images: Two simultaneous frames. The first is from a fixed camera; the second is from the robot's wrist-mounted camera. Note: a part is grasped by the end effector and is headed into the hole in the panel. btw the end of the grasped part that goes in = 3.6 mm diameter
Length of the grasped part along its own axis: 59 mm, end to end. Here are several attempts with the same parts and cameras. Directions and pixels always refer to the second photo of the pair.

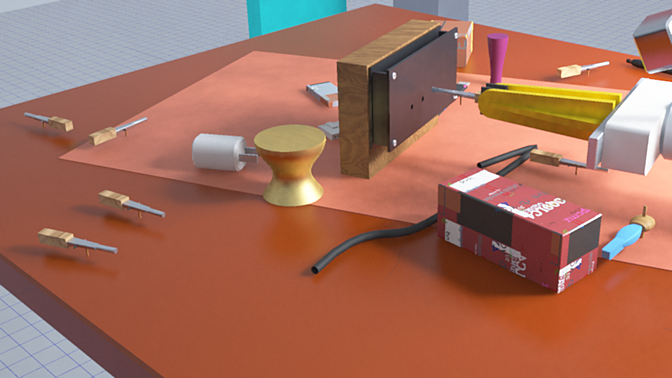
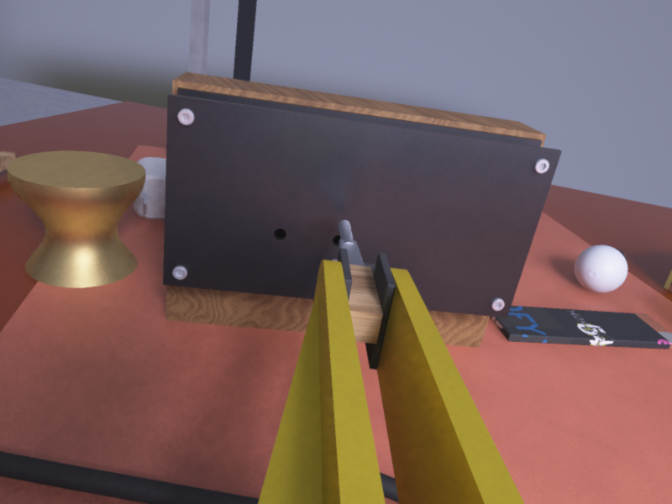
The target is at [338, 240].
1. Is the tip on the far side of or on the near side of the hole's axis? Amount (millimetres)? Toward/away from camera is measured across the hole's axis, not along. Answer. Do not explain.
near side, 8.3 mm

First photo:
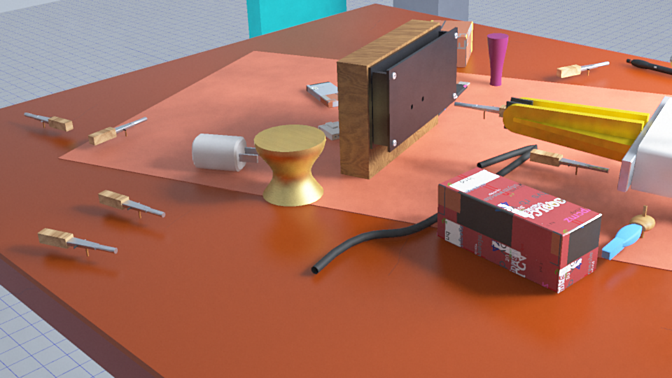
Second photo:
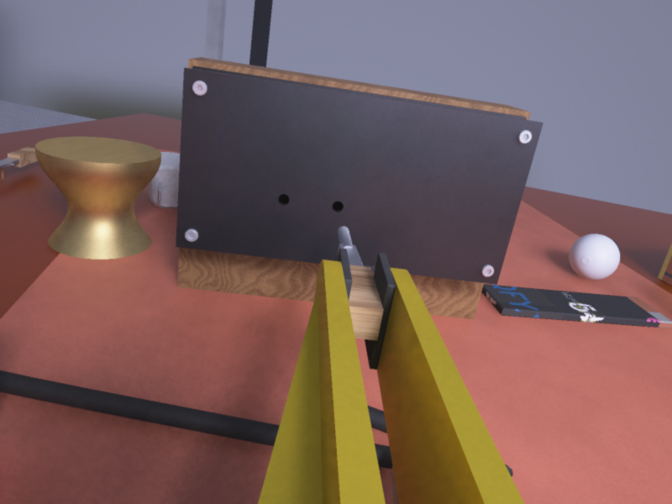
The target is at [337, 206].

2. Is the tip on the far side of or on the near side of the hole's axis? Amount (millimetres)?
far side, 0.2 mm

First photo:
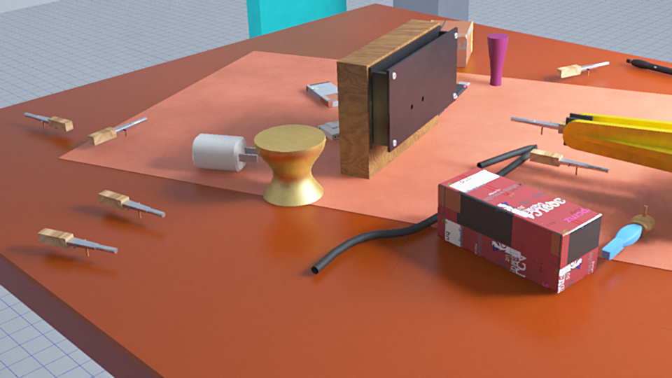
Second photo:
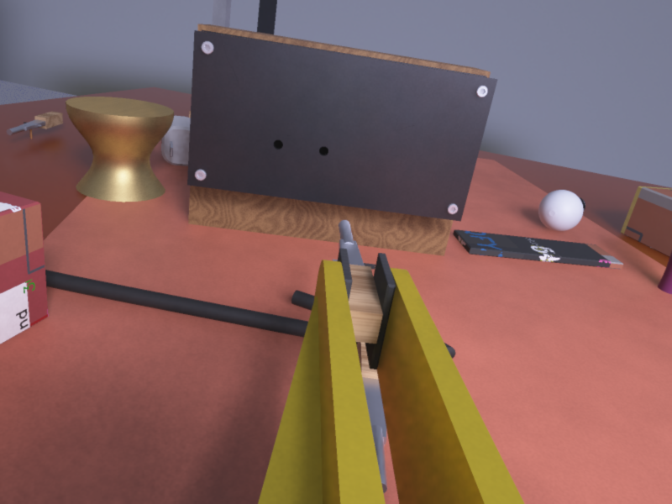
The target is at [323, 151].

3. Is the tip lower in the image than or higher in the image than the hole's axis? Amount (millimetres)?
lower, 8.0 mm

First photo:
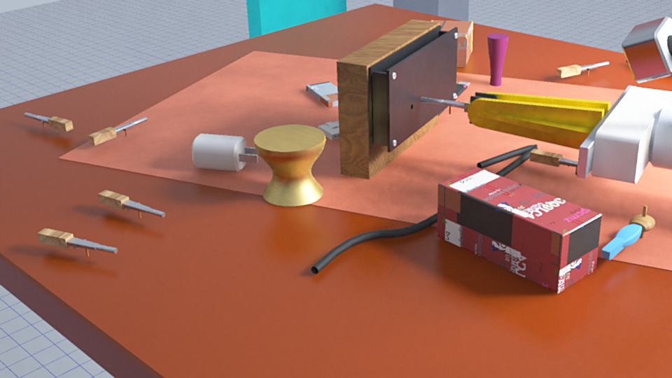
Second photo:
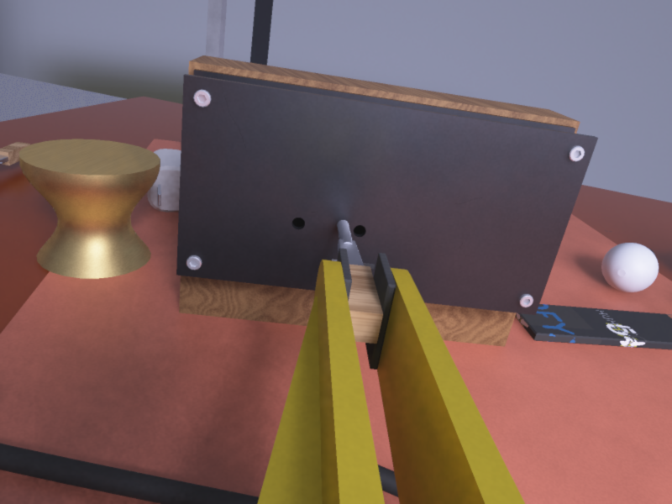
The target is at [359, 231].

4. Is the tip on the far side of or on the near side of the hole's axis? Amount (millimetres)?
near side, 3.8 mm
